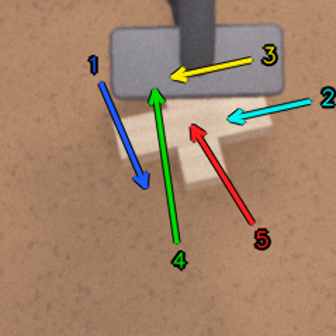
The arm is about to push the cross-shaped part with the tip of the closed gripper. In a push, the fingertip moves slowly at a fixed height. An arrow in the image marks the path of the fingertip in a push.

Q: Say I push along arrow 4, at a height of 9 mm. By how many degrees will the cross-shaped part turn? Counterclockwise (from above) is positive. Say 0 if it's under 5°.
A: -42
